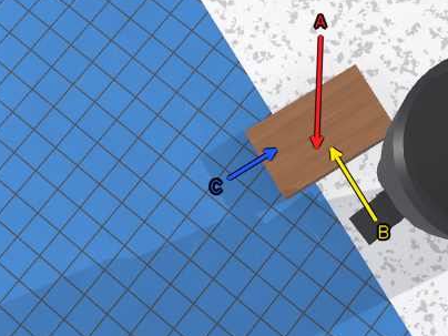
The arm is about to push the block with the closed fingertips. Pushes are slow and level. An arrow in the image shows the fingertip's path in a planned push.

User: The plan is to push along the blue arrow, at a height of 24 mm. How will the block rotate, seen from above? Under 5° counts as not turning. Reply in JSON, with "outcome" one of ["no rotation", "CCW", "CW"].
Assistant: {"outcome": "no rotation"}
